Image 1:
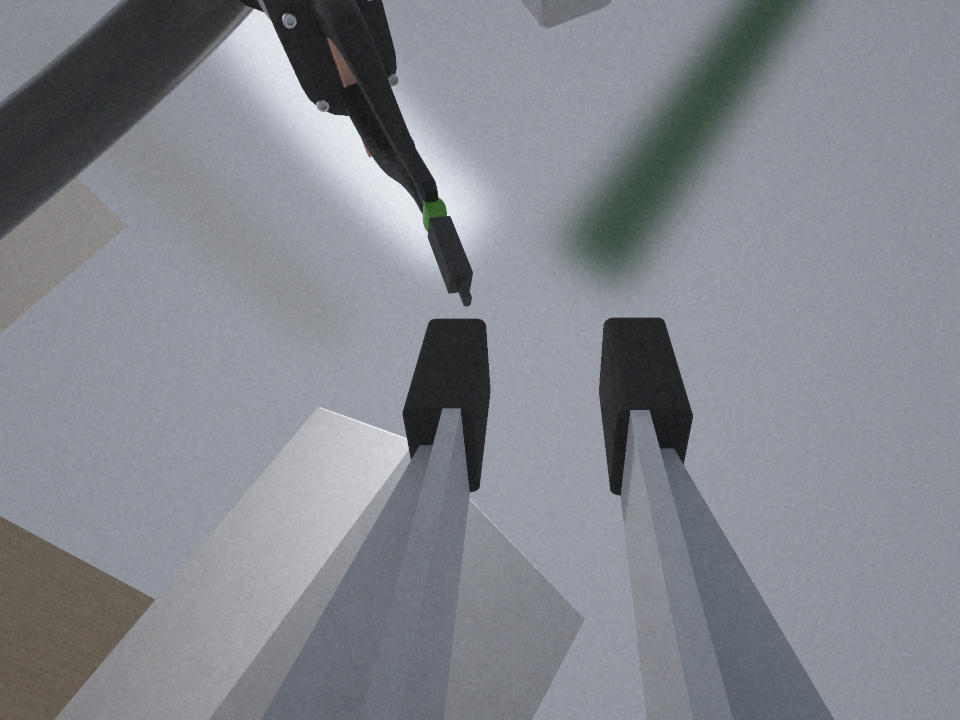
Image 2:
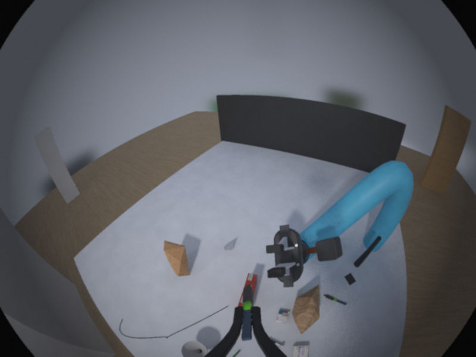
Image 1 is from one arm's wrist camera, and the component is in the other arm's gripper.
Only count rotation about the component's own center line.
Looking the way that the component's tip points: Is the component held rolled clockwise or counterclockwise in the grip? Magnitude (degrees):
counterclockwise, 16 degrees
